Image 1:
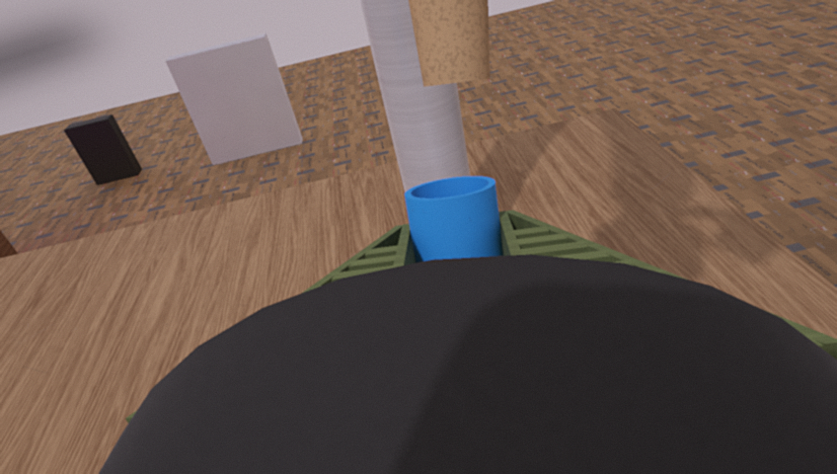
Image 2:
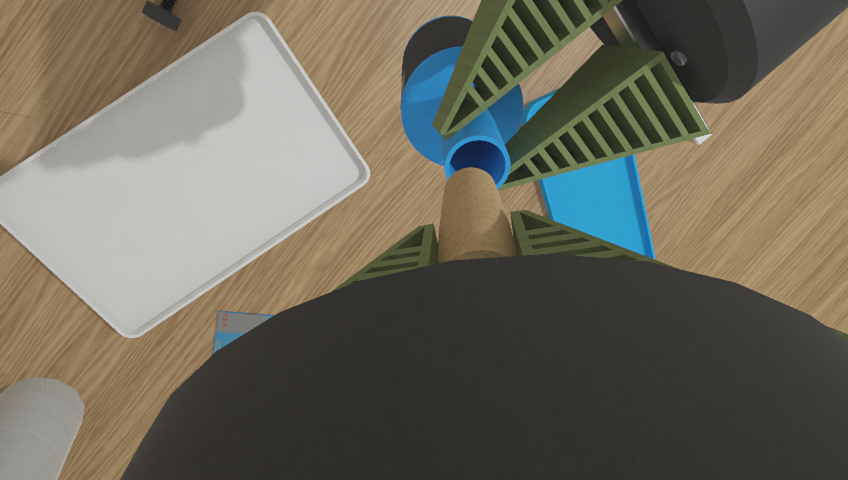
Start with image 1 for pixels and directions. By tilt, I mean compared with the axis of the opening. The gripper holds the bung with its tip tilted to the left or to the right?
The tip is tilted to the left.

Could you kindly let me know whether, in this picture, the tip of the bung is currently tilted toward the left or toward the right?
The tip is tilted toward the left.

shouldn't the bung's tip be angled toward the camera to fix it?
no

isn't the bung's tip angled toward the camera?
yes

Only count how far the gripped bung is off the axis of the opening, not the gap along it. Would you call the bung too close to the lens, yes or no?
No

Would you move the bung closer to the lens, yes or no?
Yes

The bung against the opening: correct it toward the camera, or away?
toward the camera

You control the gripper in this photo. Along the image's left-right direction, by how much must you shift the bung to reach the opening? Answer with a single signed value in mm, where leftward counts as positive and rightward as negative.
+4.3 mm
